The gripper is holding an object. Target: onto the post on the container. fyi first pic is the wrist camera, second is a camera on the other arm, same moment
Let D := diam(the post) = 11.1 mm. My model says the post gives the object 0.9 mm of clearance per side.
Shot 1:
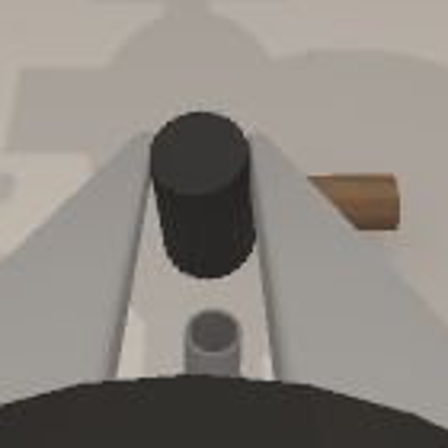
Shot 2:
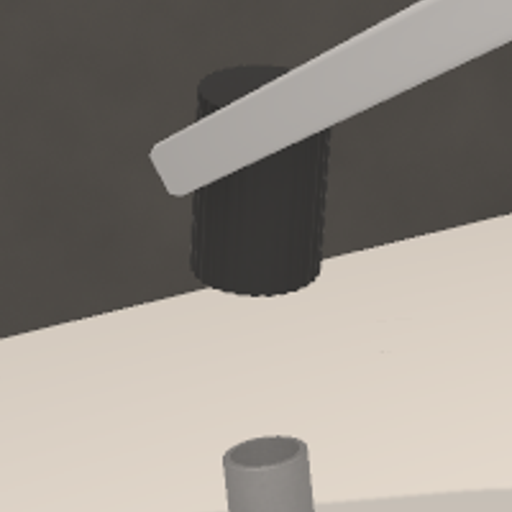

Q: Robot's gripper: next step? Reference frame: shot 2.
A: Swing the object's top 8° to the left and 12° further from the camera, pivoting on its leading end. Shift the object 1.4 mm to the left and 2.5 mm further from the camera. Then slide it straight on.
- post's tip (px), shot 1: (213, 331)
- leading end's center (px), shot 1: (209, 236)
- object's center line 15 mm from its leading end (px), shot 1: (202, 185)
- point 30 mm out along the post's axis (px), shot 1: (218, 208)
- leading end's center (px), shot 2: (255, 265)
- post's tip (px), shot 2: (265, 451)
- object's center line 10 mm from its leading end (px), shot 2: (260, 194)
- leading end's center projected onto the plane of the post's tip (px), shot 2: (276, 457)
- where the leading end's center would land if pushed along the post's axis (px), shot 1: (205, 342)
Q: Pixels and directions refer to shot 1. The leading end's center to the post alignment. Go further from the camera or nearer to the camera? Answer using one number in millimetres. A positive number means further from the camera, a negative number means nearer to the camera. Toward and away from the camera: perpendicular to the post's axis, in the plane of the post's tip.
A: 2.5
